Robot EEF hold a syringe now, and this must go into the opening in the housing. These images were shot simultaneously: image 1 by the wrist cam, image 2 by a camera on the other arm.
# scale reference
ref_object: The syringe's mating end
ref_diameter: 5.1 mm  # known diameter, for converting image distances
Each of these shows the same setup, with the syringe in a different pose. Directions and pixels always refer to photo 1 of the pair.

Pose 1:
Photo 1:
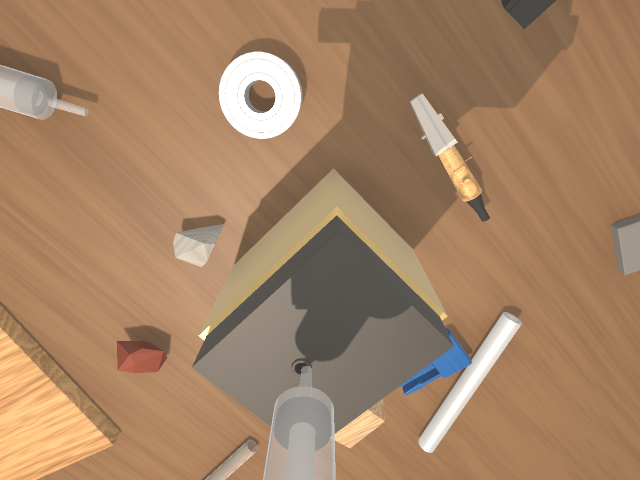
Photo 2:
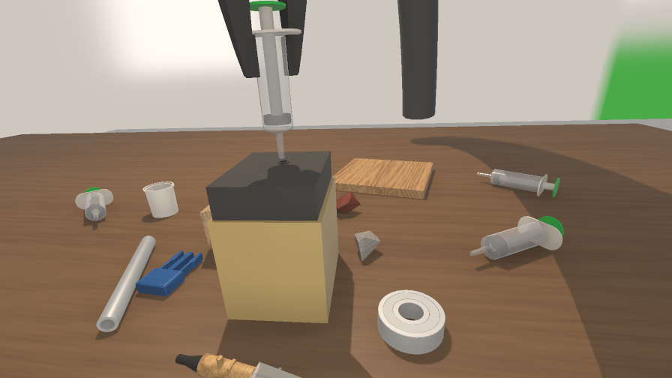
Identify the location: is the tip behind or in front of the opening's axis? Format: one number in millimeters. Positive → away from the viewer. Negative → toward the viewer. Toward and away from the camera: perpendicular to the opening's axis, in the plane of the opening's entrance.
-2.2
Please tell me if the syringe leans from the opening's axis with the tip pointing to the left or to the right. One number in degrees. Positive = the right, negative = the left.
0.0
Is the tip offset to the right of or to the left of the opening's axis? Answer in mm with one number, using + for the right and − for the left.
2.2

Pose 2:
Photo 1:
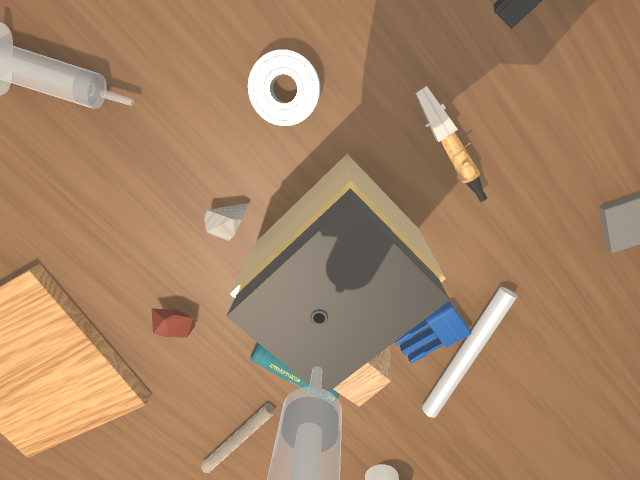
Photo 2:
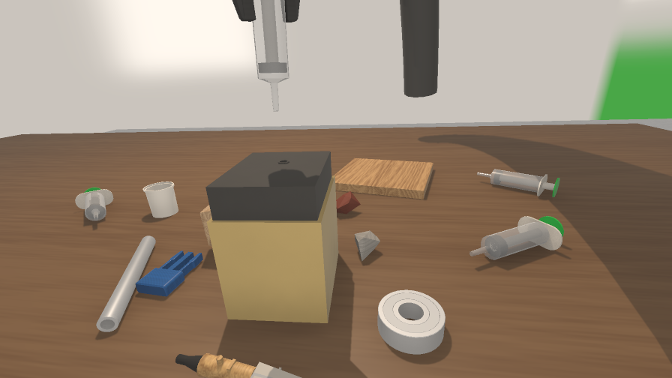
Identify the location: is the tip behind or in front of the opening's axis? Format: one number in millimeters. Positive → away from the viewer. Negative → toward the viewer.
1.4
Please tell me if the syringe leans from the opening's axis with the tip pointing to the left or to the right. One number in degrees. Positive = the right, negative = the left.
2.0
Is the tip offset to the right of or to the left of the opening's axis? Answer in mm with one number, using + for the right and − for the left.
0.8

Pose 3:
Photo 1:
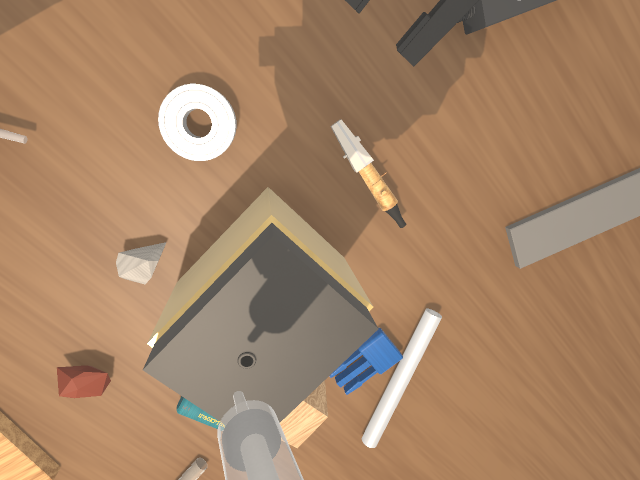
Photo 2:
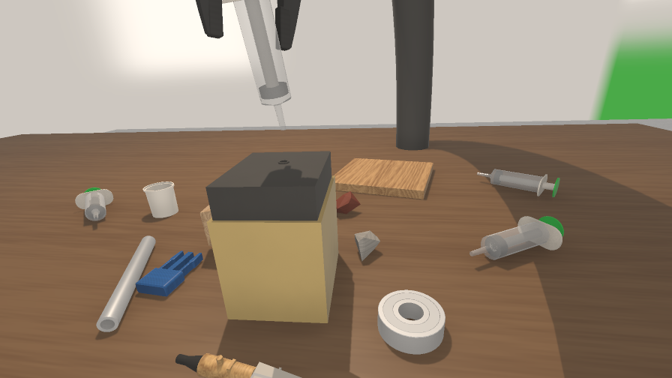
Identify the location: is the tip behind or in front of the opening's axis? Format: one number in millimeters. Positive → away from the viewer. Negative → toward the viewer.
0.5
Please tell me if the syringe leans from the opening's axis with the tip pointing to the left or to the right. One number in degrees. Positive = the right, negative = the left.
-11.3
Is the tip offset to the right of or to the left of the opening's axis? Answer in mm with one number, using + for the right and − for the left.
-2.8

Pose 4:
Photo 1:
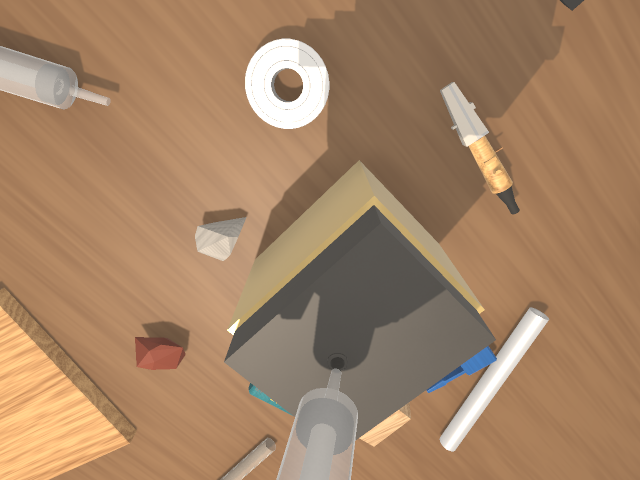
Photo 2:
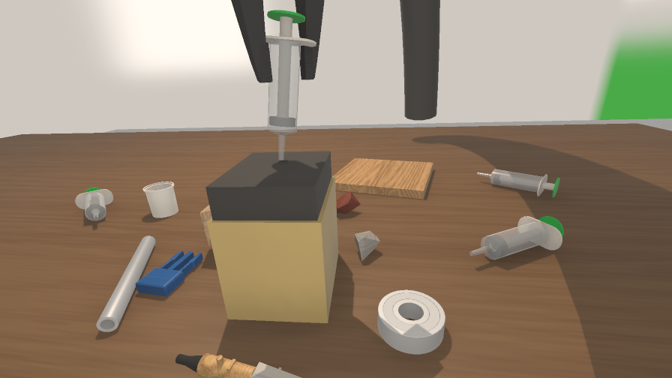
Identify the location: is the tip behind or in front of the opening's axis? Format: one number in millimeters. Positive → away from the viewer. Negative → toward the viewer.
4.2
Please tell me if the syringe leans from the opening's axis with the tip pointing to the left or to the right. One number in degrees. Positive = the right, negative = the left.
9.1
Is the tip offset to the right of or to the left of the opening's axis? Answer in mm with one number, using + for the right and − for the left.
-0.6

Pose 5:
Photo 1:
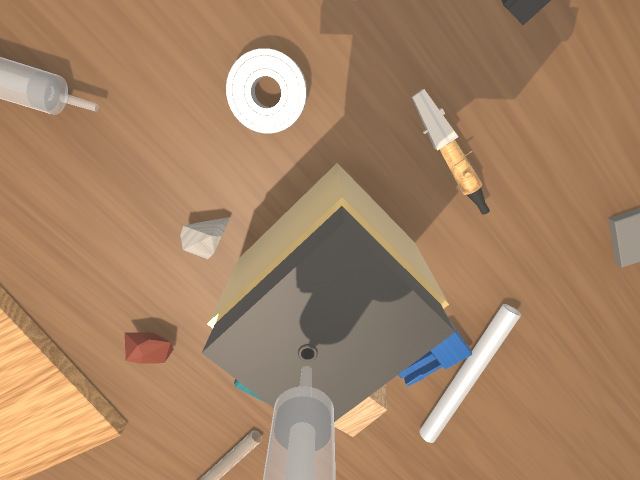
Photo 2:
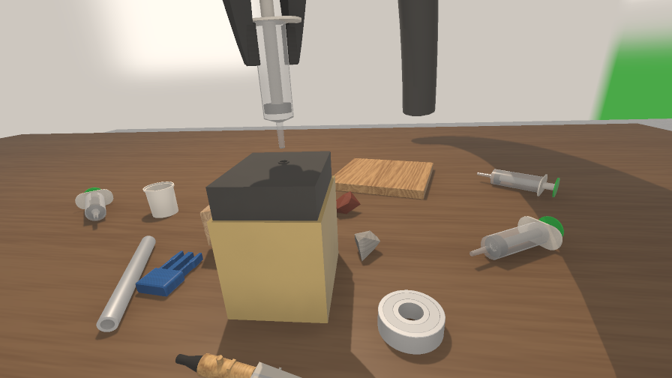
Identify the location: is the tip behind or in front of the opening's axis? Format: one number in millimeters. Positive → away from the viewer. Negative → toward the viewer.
0.0
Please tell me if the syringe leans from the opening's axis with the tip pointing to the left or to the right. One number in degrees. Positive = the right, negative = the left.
0.0
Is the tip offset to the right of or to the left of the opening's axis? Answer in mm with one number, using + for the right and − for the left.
0.0
